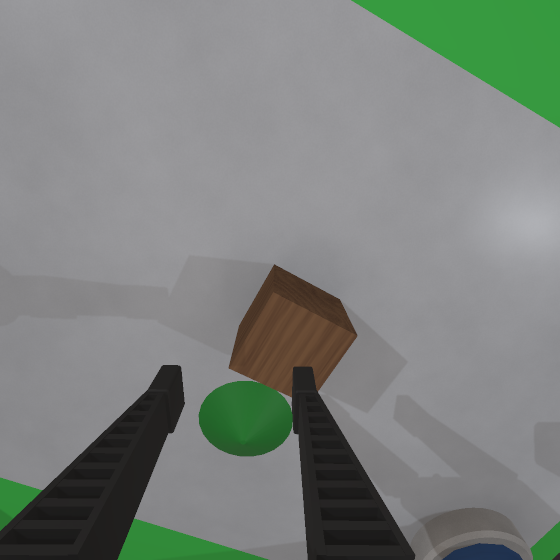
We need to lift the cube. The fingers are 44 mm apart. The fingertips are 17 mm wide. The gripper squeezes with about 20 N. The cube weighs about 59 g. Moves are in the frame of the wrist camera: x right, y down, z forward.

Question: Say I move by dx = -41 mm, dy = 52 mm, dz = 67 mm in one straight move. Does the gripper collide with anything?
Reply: No
